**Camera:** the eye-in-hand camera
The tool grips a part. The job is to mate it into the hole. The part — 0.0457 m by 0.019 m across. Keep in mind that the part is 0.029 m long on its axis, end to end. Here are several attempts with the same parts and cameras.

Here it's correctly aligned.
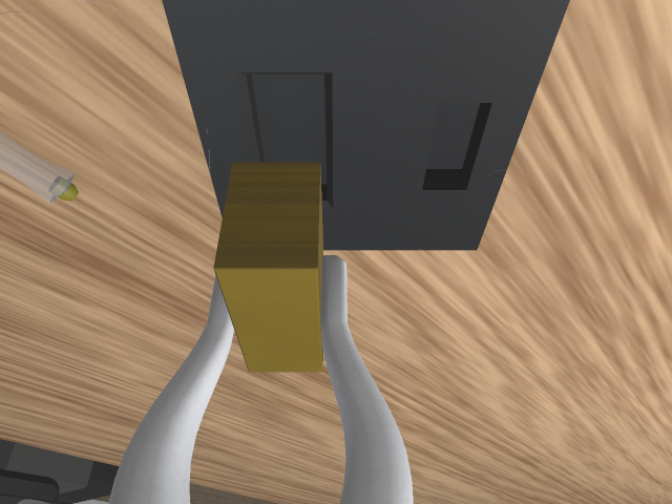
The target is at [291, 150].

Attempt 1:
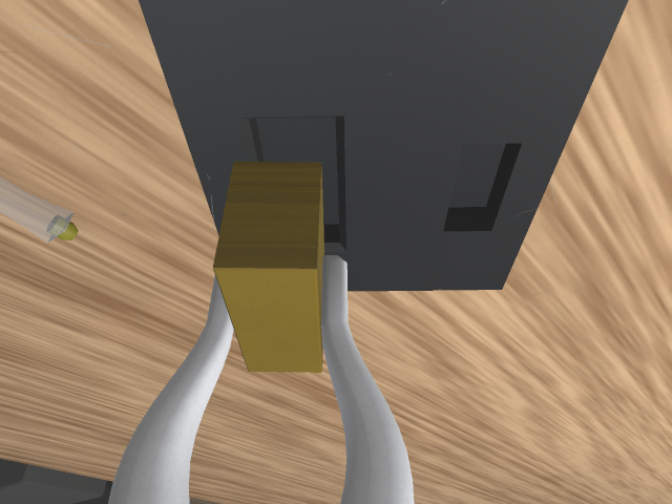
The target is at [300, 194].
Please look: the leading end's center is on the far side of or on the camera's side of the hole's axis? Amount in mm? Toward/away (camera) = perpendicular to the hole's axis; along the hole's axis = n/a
Far side, 1.3 mm
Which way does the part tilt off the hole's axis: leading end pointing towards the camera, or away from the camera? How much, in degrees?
0 deg
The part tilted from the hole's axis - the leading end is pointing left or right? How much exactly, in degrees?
Right, 1 deg
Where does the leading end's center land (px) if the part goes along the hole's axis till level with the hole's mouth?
[288, 197]

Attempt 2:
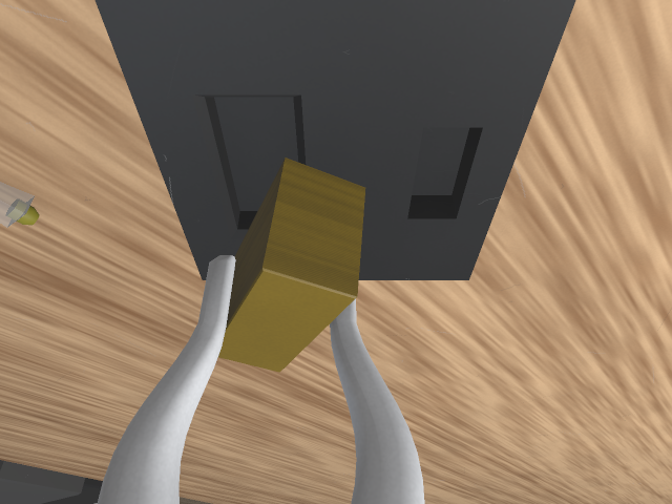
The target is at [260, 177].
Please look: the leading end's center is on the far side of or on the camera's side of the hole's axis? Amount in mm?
Far side, 3.8 mm
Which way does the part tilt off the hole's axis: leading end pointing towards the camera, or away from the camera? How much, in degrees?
Towards, 3 deg
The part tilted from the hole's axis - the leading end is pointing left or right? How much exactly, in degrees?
Right, 5 deg
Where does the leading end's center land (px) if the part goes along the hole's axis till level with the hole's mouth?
[293, 191]

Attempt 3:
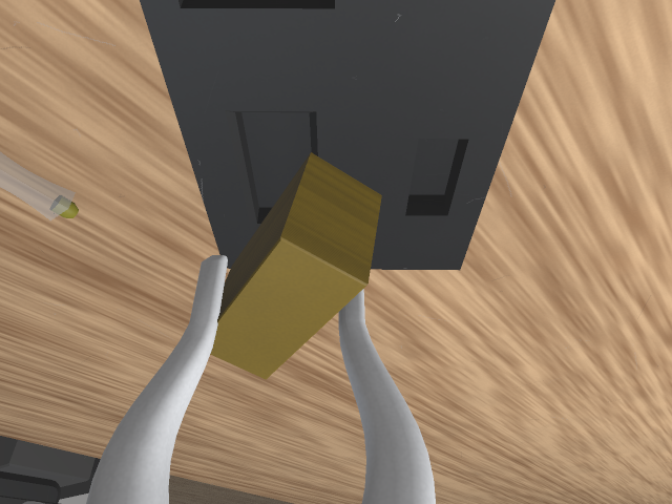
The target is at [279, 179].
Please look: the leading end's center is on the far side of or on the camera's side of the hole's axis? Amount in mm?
Camera's side, 10.2 mm
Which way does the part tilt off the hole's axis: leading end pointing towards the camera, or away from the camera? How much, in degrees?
Away, 9 deg
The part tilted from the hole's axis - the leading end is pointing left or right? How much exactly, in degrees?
Right, 10 deg
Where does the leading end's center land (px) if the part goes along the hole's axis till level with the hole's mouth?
[304, 157]

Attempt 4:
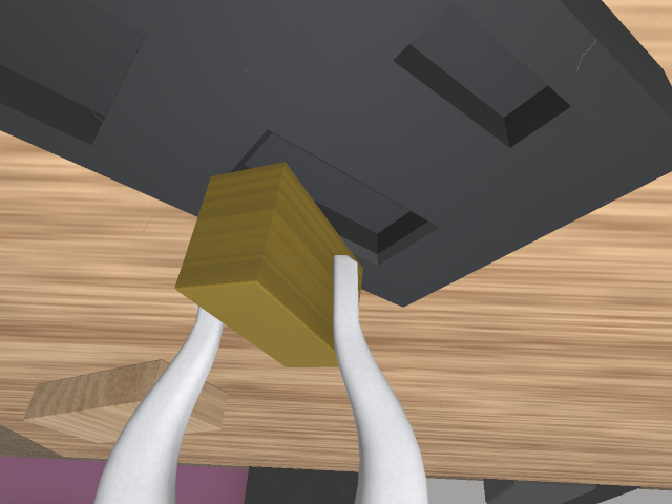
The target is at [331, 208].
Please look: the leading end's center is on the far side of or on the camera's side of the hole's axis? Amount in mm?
Far side, 5.6 mm
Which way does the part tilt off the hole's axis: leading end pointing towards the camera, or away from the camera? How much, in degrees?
Towards, 4 deg
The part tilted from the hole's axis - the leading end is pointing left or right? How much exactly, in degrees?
Right, 4 deg
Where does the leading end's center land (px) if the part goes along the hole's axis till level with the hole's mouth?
[296, 219]

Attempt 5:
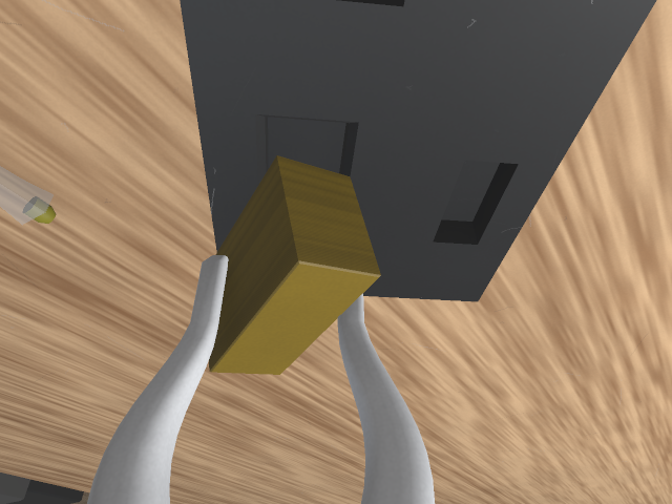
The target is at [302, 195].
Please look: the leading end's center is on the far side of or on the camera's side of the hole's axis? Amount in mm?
Camera's side, 0.2 mm
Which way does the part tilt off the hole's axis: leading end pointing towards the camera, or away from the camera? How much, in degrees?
Towards, 1 deg
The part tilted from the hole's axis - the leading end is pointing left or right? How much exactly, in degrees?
Left, 12 deg
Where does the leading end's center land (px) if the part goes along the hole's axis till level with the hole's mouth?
[274, 192]

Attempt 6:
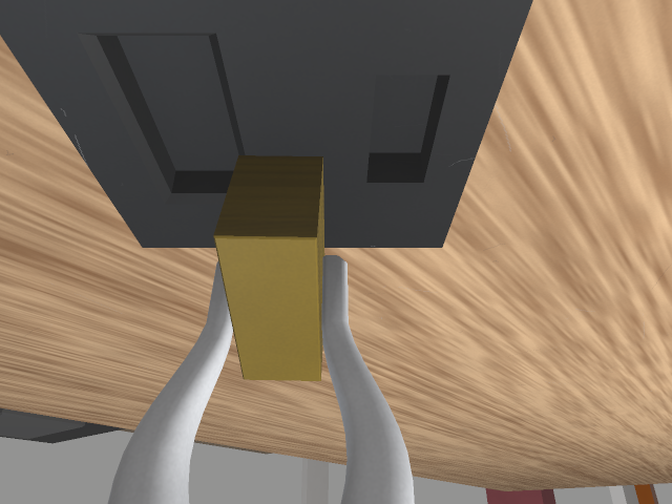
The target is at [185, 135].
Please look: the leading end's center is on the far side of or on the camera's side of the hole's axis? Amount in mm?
Far side, 22.4 mm
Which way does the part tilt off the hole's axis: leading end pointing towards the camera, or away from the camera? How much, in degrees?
Away, 18 deg
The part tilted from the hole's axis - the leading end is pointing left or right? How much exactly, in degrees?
Right, 5 deg
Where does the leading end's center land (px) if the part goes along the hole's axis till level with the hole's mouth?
[288, 209]

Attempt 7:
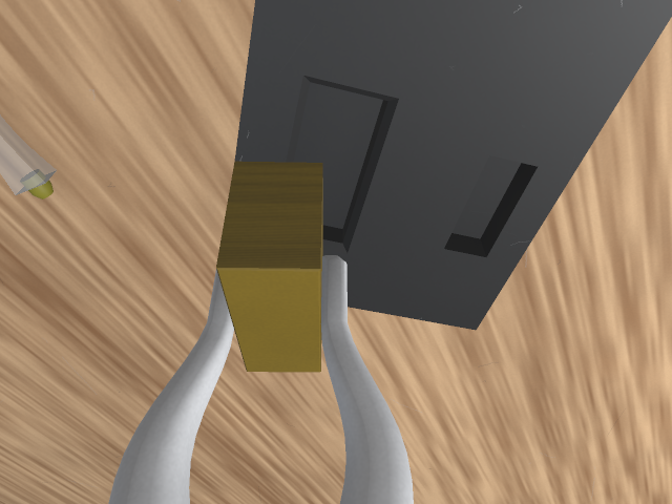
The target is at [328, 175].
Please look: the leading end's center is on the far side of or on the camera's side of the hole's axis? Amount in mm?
Far side, 6.4 mm
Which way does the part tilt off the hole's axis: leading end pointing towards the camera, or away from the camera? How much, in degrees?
Towards, 14 deg
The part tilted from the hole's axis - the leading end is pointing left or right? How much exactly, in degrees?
Left, 2 deg
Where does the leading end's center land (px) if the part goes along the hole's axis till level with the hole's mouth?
[290, 191]
